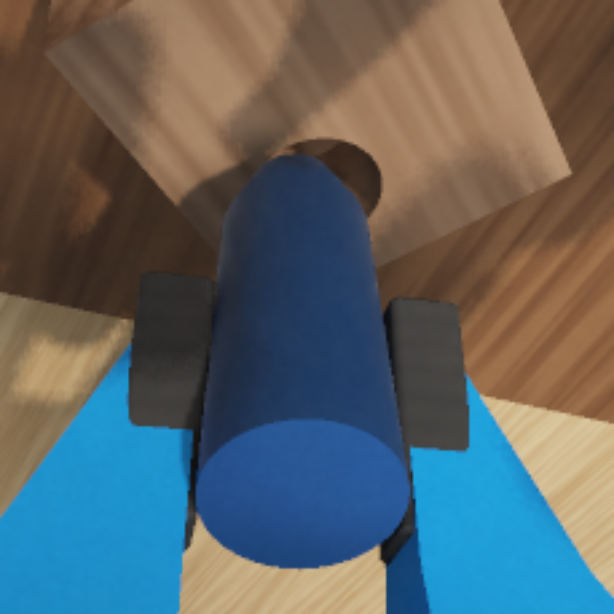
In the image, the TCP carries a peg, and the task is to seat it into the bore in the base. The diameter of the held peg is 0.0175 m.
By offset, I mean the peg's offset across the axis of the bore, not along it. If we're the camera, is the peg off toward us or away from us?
toward us
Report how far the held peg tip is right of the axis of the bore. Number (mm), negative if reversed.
-3.1
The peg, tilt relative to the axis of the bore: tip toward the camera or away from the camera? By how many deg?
away, 10.3 degrees
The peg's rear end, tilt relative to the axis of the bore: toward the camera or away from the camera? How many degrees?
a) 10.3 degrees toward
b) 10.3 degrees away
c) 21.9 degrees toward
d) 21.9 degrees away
a
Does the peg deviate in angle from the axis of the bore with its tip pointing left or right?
right
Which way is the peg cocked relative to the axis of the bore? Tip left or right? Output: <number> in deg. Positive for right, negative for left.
4.8
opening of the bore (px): (317, 193)
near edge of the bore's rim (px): (305, 140)
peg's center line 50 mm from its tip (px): (302, 489)
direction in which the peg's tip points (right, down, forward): [-0.04, -0.54, 0.84]
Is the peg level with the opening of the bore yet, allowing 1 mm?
no
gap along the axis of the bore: 8.5 mm
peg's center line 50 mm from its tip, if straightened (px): (367, 542)
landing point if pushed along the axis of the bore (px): (285, 154)
